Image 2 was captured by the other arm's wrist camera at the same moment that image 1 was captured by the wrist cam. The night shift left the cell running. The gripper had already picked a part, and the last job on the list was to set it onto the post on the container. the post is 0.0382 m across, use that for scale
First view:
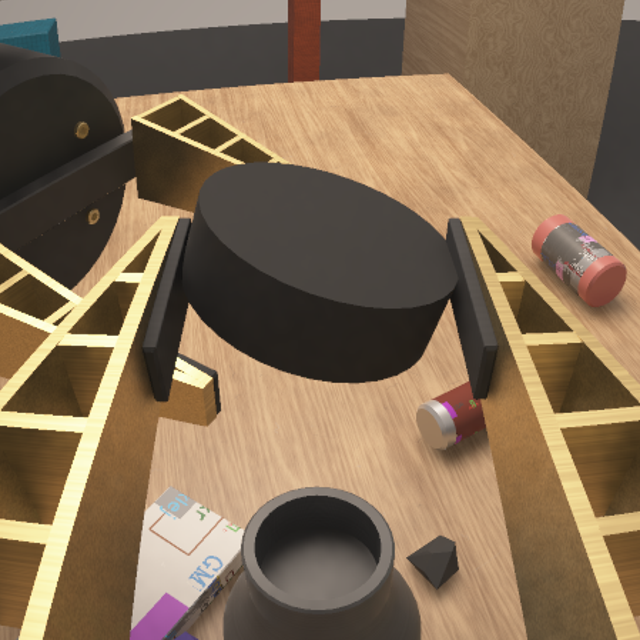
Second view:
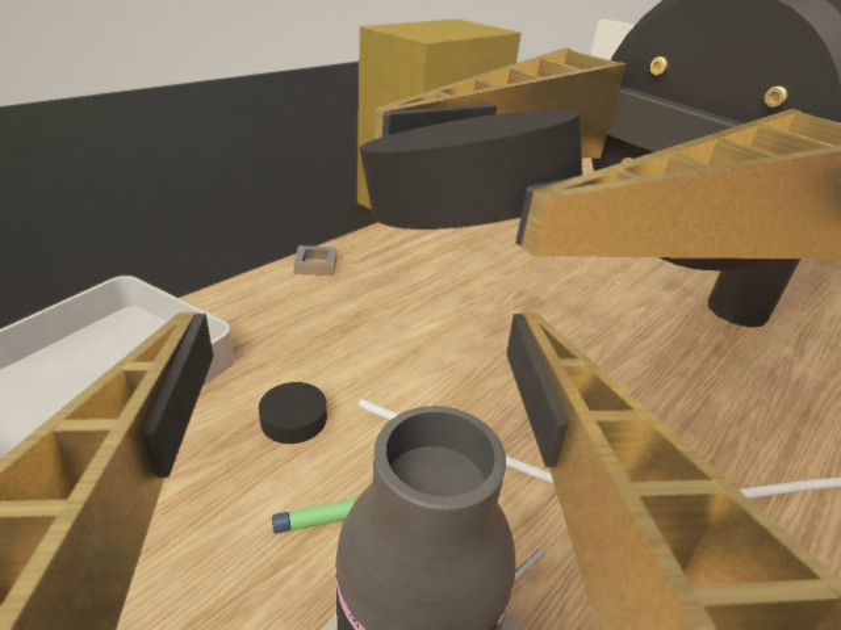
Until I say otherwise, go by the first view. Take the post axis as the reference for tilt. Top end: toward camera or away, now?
away

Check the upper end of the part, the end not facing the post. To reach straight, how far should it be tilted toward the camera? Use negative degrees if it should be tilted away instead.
4°

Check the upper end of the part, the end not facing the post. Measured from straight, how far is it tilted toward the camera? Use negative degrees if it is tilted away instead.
-4°

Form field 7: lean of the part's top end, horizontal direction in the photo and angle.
Right, 17°
